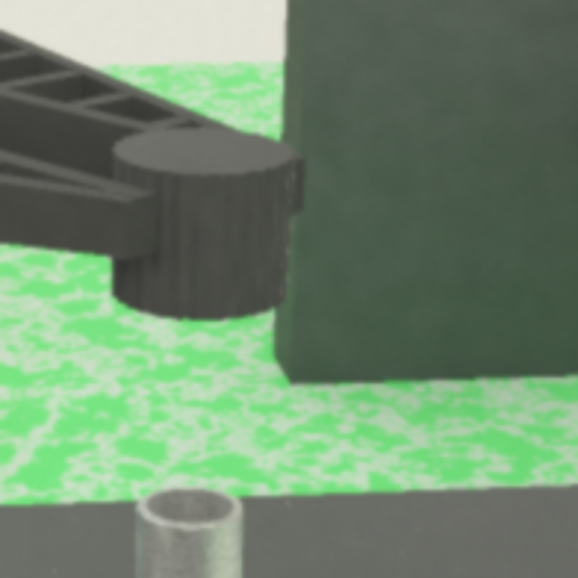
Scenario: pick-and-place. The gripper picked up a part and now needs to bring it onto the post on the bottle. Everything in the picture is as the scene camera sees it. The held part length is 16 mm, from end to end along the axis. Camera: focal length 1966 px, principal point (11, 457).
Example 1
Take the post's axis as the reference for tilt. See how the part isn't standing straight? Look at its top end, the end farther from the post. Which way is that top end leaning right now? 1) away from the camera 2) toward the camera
2
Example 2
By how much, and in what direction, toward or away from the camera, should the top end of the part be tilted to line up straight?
2° away from the camera
